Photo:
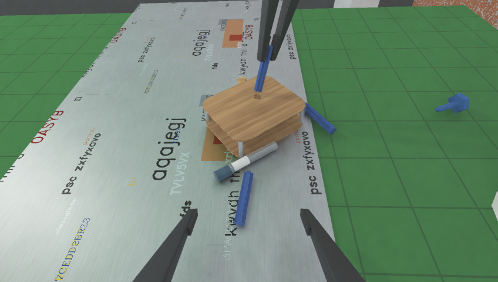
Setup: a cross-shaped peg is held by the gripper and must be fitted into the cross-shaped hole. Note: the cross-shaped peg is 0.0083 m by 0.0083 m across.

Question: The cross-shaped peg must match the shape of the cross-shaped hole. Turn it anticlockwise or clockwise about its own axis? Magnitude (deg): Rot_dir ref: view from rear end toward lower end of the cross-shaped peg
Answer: Hard to tell from this view: somewhere between 19 deg clockwise and 28 deg anticlockwise. A closer look or another angle would help.
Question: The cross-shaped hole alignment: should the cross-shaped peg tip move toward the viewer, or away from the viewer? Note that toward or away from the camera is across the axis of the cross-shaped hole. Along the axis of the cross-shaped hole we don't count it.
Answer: Toward
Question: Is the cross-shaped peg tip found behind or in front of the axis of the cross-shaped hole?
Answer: Behind
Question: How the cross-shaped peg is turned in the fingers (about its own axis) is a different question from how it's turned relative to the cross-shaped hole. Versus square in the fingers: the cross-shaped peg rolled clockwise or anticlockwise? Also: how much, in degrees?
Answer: Hard to tell from this view: somewhere between 19 deg clockwise and 29 deg anticlockwise. I'd look again from closer, or from another side.
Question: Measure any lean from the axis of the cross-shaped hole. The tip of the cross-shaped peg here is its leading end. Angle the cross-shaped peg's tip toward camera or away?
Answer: away
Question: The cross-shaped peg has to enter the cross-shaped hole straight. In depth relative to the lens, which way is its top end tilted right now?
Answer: Away from the lens
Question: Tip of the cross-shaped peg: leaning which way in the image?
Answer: Left
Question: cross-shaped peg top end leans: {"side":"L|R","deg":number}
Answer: {"side":"R","deg":13}
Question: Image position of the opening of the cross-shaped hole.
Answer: (257, 96)
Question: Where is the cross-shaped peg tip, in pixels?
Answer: (257, 90)
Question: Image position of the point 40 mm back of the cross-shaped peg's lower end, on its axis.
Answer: (266, 54)
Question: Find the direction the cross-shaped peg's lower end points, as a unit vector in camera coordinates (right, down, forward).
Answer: [-0.20, 0.75, 0.63]
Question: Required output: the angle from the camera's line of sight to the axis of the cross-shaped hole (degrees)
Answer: 52 deg
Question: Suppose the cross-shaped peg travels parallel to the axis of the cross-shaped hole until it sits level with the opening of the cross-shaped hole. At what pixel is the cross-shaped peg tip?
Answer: (257, 93)
